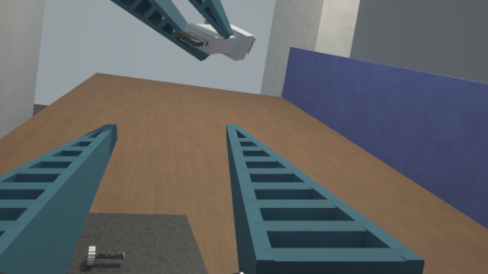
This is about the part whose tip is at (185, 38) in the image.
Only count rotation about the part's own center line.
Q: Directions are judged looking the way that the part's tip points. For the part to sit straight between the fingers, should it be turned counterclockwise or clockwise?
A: counterclockwise
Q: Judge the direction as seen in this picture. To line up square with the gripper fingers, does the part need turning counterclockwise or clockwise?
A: clockwise
